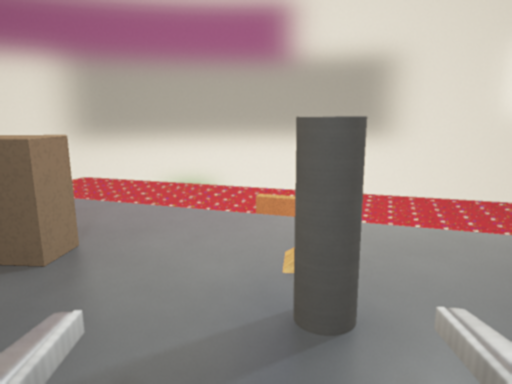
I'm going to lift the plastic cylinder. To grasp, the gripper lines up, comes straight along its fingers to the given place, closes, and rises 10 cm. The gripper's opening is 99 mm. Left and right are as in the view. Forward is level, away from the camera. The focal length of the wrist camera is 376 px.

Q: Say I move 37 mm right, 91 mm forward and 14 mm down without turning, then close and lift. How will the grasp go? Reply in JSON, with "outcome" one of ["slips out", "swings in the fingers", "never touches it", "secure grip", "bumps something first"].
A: {"outcome": "secure grip"}
